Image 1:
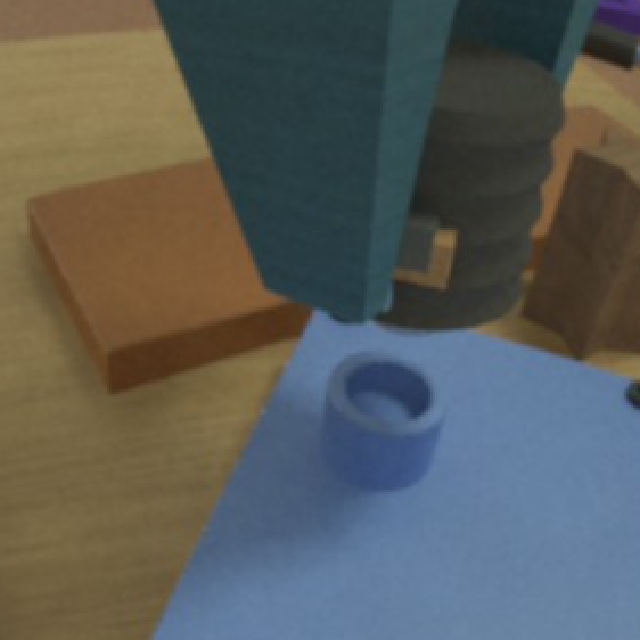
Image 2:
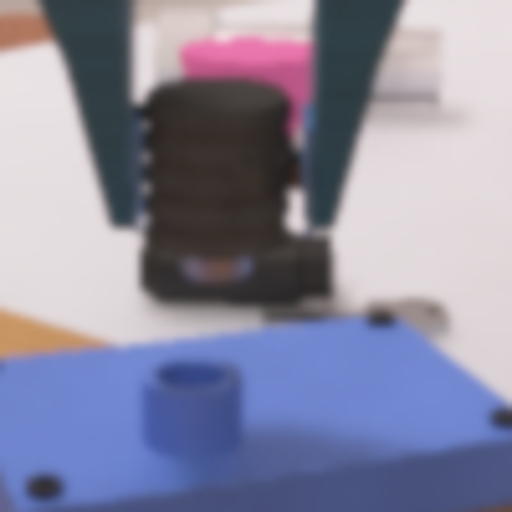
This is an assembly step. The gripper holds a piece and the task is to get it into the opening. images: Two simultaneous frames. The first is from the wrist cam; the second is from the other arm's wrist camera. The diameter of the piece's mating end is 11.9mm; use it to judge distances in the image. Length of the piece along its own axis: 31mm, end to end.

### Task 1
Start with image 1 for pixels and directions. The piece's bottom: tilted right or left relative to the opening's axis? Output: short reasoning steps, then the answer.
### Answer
Bottom at (408, 307)
30 mm back along its center line: (446, 78)
If it were straight, that would be at (459, 83)
The difference has a component of 13.5 px left
At about 9.78 px/mm, that's 13.5 / 9.78 = 1.4 mm
Its top leans asin(1.4 / 30) = 3° that way, so its bottom points right
So: right
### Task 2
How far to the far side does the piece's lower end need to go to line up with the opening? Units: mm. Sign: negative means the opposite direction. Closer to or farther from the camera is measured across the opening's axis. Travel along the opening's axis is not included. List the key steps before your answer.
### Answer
Image 1: bottom at (408, 307), opening at (389, 388)
Image 2: bottom at (216, 269), opening at (191, 372)
Let g be the gap along the axis, d the offset away from image 1's camera, and s the offset to the right in image 1
s ≈ 0.2 mm
In image 1 it looks 10.2 mm out along the axis: 0.73 g + 0.68 d = 10.2
In image 2 it looks 17.7 mm out along the axis: 0.93 g - 0.15 d + 0.35 s = 17.7
Solving: g = 18.2 mm, d = -4.6 mm
So: 4.6
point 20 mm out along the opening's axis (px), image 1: (415, 274)
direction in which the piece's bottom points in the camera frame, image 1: [-0.11, 0.70, 0.71]
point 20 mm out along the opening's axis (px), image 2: (190, 263)
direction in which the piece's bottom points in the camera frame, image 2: [-0.02, 0.97, 0.25]
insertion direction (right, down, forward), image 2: [-0.02, 0.98, 0.20]
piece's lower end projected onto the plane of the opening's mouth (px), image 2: (216, 368)
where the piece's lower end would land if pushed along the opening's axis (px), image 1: (385, 411)
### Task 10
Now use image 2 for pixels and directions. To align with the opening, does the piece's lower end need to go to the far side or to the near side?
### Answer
near side
